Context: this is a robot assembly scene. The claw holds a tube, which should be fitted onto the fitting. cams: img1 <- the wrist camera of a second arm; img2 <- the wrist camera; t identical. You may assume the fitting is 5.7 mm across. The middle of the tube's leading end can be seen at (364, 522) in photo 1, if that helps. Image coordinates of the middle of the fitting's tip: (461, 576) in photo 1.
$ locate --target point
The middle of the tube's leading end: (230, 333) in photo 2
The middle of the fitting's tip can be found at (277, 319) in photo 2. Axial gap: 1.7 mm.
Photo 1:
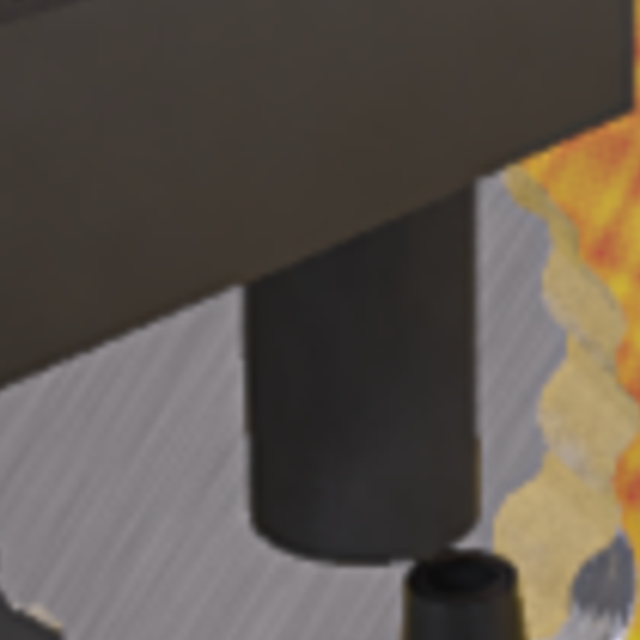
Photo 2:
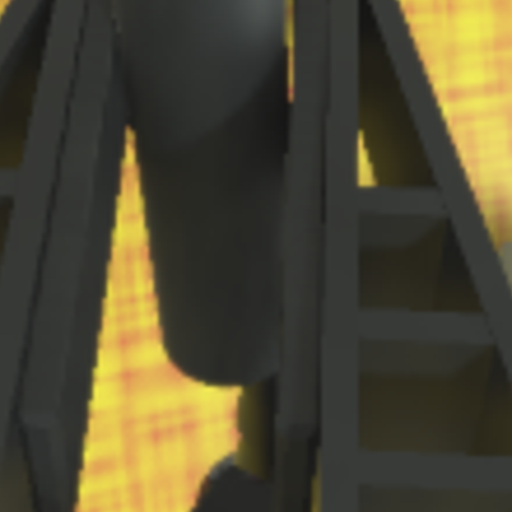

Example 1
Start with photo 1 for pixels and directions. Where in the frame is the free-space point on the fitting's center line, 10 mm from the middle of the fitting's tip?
(451, 334)
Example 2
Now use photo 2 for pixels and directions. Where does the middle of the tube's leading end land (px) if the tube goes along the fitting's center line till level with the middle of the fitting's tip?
(230, 348)
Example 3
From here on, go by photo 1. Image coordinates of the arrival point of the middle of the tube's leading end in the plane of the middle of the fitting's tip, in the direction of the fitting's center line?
(367, 561)
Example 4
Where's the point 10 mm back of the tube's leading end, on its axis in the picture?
(359, 269)
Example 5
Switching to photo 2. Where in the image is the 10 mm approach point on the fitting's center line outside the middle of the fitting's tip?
(281, 227)
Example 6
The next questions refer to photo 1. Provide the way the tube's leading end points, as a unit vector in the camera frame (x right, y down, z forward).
[0.00, 0.84, 0.55]
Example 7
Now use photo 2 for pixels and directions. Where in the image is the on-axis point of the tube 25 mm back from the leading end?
(203, 44)
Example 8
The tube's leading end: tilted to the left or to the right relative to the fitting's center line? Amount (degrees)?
right, 3 deg
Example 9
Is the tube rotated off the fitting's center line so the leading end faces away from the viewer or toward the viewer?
toward
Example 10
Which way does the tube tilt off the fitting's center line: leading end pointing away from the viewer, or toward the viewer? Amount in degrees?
toward, 4 deg
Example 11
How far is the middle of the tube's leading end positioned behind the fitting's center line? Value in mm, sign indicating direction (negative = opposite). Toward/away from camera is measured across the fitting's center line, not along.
-2.4
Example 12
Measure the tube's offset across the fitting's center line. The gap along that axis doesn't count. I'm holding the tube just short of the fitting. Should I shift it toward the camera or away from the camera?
I should shift it away from the camera.
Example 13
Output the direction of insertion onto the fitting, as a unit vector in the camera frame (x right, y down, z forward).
[-0.01, 0.65, 0.76]
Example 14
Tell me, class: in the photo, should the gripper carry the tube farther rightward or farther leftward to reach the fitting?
It should carry it farther rightward.
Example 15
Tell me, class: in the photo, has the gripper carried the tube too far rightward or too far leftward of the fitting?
It has carried it too far leftward.
